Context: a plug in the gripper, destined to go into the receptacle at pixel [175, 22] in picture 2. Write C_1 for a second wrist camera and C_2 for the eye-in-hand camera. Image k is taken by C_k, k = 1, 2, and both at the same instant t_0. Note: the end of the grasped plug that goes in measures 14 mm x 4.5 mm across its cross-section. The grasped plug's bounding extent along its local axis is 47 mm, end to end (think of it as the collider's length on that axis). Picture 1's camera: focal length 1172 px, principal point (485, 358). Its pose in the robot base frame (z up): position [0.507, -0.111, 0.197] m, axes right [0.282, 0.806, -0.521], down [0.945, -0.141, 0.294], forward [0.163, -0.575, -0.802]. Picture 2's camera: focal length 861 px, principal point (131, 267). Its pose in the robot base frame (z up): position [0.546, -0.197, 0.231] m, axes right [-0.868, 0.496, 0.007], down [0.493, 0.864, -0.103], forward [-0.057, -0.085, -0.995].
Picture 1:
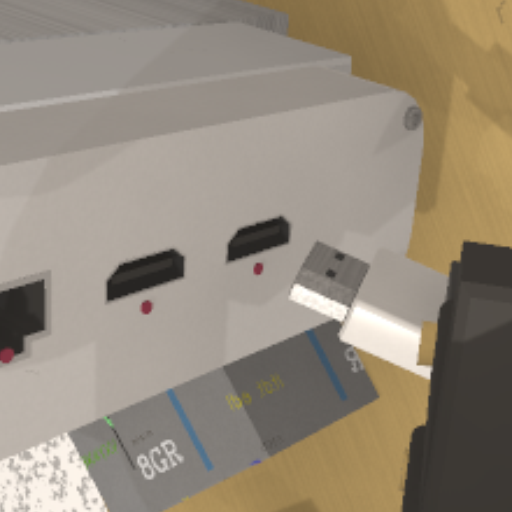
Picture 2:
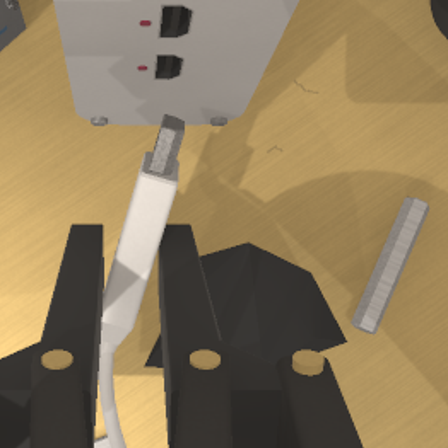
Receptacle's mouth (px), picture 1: (146, 272)
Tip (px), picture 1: (303, 265)
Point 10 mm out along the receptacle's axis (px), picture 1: (198, 295)
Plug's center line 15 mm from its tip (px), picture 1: (395, 306)
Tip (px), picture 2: (174, 122)
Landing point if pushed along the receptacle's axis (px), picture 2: (173, 59)
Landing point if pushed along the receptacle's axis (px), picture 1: (239, 239)

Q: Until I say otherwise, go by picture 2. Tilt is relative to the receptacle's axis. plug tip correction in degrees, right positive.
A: -17.1

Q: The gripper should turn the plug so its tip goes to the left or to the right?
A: So the tip goes to the left.

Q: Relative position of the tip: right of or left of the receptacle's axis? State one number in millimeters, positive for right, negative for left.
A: -0.4

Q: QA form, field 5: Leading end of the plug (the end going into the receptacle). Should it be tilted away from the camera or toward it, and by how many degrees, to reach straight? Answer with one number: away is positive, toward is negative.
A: 26.4°

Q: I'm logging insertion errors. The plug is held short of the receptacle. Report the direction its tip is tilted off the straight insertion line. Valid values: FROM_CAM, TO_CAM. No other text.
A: TO_CAM

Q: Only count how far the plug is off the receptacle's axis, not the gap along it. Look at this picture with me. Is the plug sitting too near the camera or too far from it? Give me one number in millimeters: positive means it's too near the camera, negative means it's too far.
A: -19.0 mm

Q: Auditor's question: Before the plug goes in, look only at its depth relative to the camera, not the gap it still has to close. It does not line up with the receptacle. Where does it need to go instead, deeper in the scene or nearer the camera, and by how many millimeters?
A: Nearer the camera, 19.0 mm

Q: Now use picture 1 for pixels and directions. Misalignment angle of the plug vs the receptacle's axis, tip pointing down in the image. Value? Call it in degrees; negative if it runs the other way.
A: -1.2
